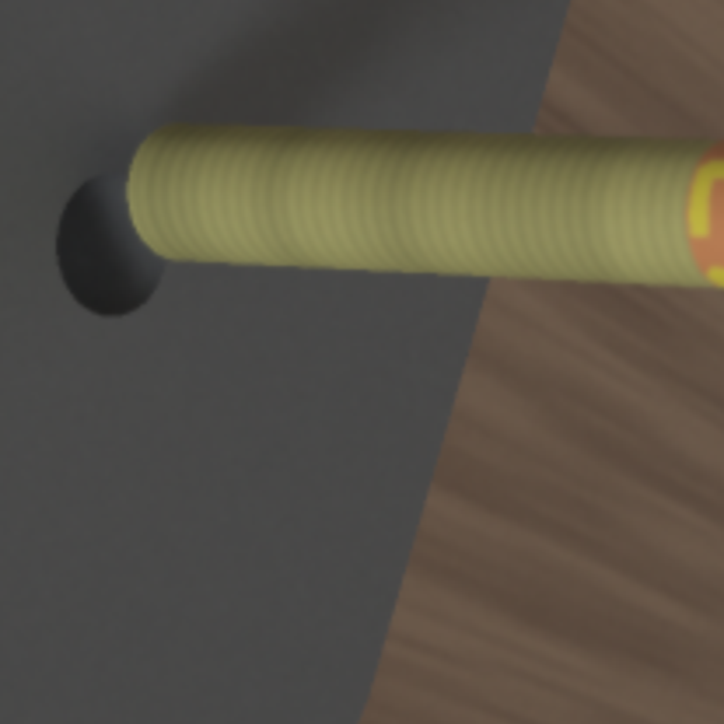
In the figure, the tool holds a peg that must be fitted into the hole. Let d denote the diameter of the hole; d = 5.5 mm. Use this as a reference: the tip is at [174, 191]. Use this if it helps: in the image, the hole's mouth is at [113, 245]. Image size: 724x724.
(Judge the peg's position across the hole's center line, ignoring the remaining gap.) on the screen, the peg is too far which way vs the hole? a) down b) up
b
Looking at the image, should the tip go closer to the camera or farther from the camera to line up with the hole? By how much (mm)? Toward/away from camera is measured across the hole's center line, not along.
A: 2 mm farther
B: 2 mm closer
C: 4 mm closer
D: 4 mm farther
B
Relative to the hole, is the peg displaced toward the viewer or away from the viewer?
Away from the viewer
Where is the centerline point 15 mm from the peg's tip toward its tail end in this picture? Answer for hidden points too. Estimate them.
[499, 204]
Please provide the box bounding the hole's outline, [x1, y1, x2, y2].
[56, 172, 167, 317]
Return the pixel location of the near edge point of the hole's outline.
[56, 243]
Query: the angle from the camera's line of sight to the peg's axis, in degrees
47
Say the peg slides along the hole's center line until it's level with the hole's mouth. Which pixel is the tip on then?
[150, 190]
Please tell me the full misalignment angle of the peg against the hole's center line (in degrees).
0
